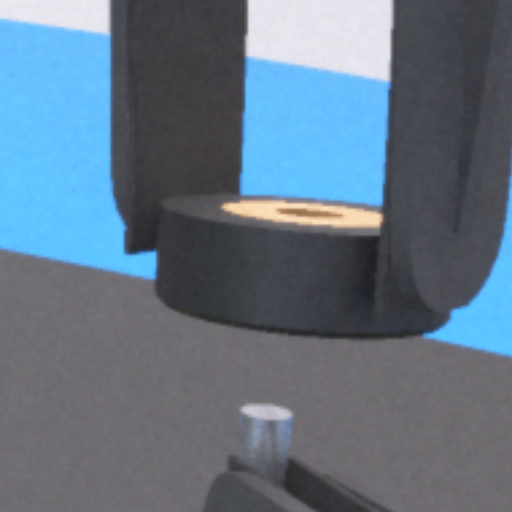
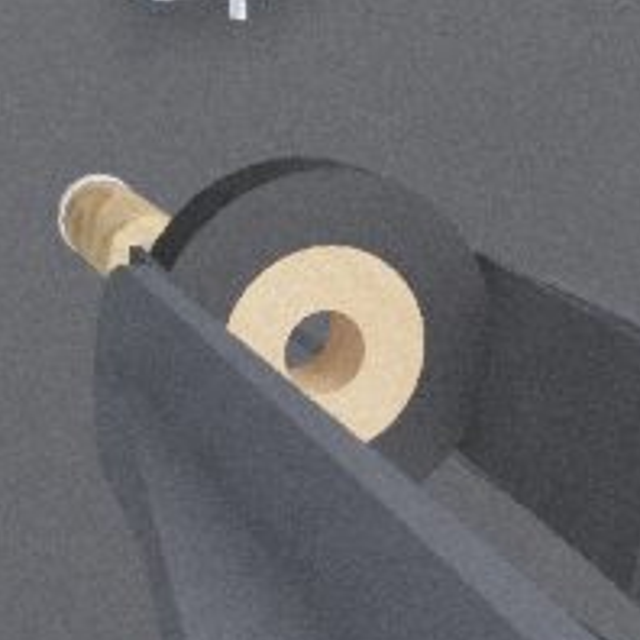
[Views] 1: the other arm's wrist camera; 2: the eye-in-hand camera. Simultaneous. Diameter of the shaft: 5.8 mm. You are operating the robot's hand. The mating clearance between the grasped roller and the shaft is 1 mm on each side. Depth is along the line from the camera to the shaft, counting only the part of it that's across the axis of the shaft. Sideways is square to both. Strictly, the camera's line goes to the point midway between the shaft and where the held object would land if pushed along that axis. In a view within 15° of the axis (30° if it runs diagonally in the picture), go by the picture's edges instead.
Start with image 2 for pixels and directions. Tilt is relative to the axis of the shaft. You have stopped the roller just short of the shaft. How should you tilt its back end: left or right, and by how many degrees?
Right, 1.6°

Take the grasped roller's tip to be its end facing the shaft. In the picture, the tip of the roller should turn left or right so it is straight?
left

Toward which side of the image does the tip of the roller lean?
Right

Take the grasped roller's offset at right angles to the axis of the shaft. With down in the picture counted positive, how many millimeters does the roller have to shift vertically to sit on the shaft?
4.2 mm

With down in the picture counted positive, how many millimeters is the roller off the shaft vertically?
-4.2 mm

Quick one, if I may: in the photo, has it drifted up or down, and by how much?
Up, 4.2 mm
